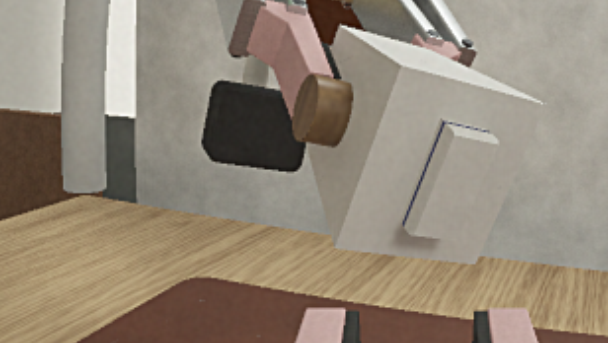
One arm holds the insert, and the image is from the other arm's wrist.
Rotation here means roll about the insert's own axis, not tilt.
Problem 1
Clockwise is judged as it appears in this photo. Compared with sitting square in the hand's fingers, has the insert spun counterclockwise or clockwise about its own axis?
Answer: Clockwise

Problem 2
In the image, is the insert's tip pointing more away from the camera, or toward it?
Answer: Toward
